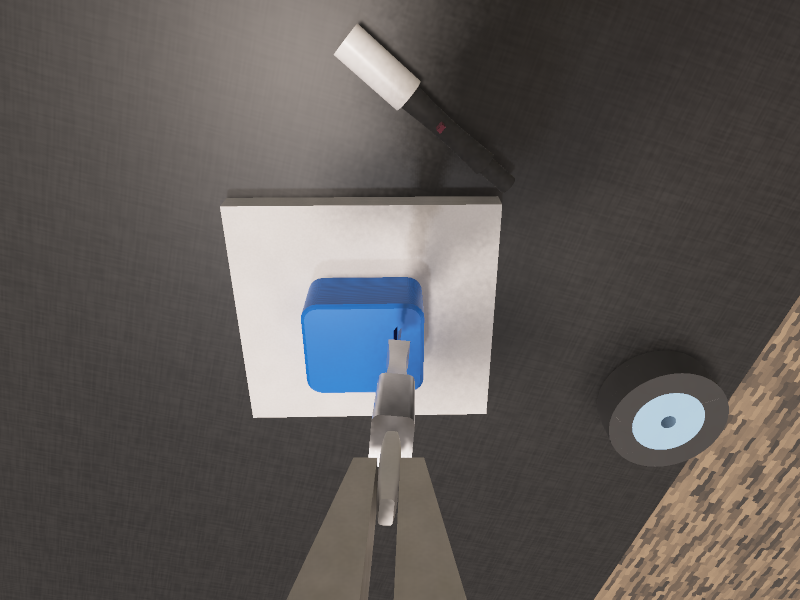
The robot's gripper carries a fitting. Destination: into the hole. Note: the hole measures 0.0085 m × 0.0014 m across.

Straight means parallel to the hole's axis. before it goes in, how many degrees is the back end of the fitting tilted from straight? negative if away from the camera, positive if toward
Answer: +12.8°

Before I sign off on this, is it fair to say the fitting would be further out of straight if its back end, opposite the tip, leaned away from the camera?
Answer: No

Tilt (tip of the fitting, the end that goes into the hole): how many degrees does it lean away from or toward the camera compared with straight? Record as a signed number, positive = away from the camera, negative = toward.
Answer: 12.8°

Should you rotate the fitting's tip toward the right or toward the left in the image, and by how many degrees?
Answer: Toward the left, 1.8°

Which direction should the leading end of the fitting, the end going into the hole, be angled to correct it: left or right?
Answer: left

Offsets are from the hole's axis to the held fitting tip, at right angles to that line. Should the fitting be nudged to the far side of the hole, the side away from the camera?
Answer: Yes

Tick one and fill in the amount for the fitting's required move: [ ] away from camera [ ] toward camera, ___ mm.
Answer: Away from camera, 5.0 mm

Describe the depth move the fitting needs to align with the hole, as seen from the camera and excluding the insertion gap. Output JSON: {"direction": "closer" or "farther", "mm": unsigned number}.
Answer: {"direction": "farther", "mm": 5.0}

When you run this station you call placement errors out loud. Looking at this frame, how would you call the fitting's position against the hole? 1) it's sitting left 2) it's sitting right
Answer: 2

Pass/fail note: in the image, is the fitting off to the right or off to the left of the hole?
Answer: Off to the right

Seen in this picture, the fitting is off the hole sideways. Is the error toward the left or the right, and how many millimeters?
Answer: Toward the right, 1.3 mm

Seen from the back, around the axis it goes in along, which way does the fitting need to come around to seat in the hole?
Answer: Counterclockwise

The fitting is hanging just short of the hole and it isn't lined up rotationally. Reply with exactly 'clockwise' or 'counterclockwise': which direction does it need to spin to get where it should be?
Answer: counterclockwise
